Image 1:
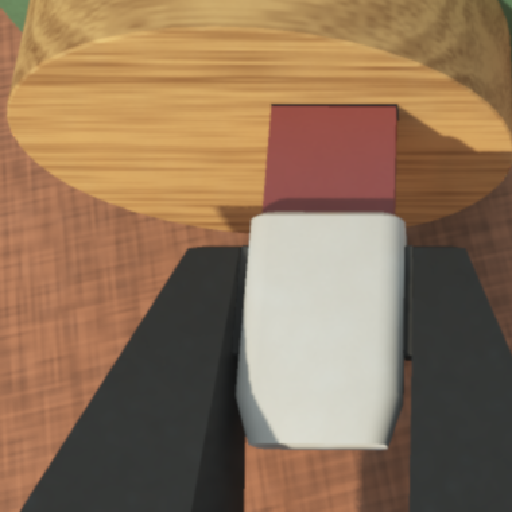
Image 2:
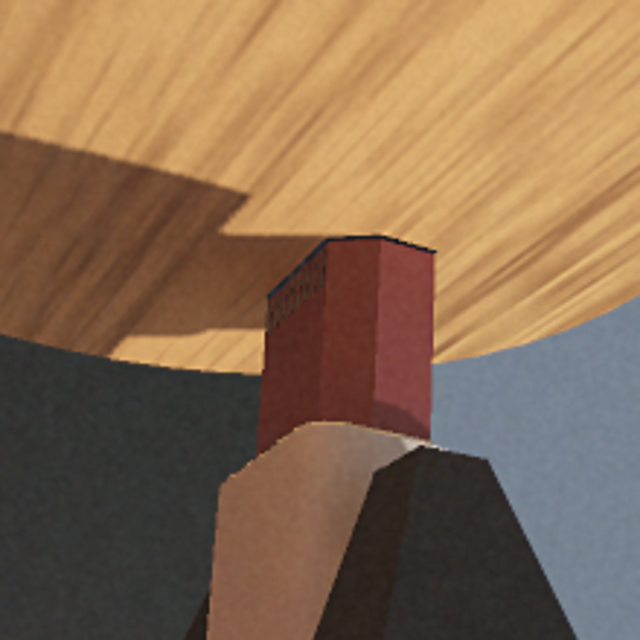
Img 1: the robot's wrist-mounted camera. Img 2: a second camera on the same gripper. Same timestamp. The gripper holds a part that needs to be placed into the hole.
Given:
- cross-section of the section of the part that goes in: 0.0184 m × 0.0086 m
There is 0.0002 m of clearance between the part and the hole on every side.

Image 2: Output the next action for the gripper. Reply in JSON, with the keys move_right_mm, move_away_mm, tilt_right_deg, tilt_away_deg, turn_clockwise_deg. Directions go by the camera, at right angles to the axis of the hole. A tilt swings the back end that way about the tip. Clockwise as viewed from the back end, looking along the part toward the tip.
{"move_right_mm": 0.0, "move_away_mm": 0.1, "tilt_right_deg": 0, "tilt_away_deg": 0, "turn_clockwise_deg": 0}
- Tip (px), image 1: (336, 118)
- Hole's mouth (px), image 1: (337, 117)
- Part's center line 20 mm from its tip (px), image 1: (330, 243)
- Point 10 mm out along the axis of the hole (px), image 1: (334, 178)
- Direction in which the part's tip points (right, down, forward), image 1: [0.00, -0.93, 0.37]
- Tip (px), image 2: (342, 282)
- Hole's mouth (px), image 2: (341, 280)
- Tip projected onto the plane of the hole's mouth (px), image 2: (342, 280)
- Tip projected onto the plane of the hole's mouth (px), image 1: (336, 117)
